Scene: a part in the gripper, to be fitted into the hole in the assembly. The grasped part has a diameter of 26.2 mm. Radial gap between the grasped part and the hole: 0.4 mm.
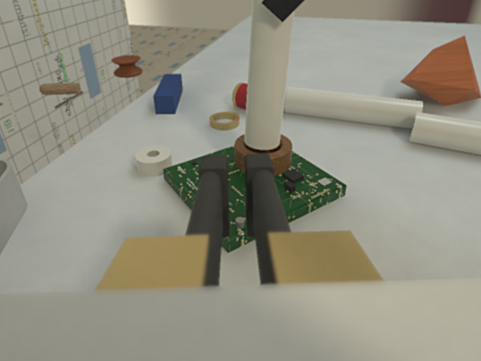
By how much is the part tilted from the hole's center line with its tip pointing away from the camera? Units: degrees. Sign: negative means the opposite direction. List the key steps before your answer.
If it were straight, the part would be seen about 61° from end-on
It's seen about 64° from end-on
Its rear end leans 64 - 61 = 3° away from the camera, so its tip points towards the camera
So: -3
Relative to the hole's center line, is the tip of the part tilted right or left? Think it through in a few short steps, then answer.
Tip at (261, 141)
50 mm back along its center line: (267, 75)
If it were straight, that would be at (263, 75)
The difference has a component of 4.0 px right
At about 1.49 px/mm, that's 4.0 / 1.49 = 2.7 mm
Its rear end leans asin(2.7 / 50) = 3° that way, so its tip points left
So: Left
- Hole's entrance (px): (263, 143)
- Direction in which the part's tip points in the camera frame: [-0.05, 0.87, 0.49]
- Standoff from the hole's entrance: 2.6 mm
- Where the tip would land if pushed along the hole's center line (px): (261, 144)
